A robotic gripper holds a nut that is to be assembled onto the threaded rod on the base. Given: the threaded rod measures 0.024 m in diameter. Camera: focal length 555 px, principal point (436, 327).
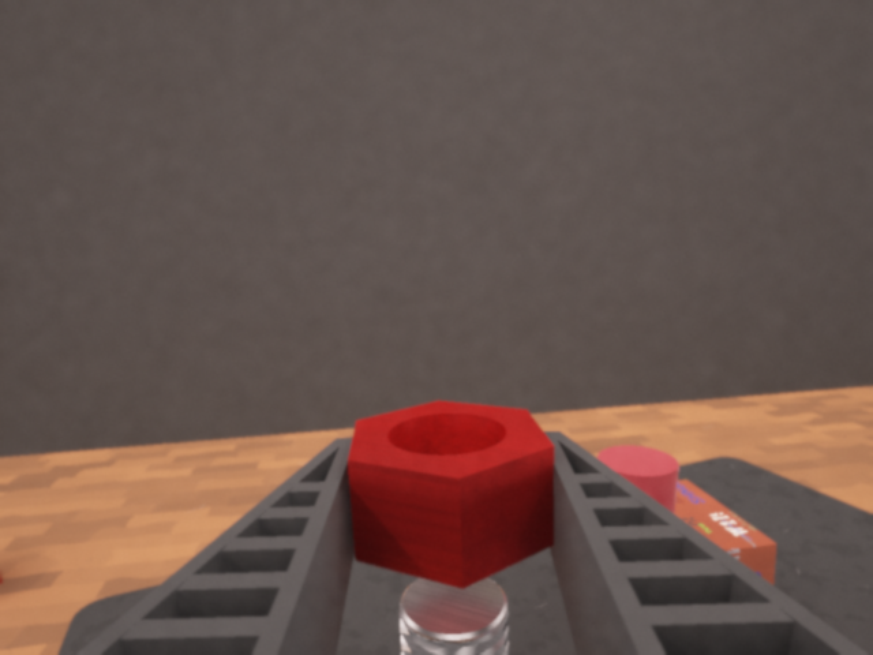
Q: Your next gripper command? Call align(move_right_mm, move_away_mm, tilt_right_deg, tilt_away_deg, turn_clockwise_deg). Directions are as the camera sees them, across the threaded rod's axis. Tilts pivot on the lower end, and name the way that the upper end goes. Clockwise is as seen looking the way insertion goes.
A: align(0.0, -0.2, 0, 0, 0)
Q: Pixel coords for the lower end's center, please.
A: (450, 524)
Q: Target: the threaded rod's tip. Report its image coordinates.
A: (453, 598)
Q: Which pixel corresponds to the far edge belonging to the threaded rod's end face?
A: (452, 569)
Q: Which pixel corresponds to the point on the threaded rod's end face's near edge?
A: (454, 634)
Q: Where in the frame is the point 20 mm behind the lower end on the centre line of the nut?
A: (447, 433)
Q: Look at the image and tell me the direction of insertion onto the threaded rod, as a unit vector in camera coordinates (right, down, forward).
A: [0.04, 0.99, 0.16]
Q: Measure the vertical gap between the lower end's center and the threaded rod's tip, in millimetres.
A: 17.2 mm
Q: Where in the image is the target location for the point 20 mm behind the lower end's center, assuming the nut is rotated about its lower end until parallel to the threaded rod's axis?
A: (447, 433)
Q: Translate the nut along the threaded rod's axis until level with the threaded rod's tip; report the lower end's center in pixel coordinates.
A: (453, 598)
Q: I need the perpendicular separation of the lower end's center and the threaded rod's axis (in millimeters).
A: 0.2 mm
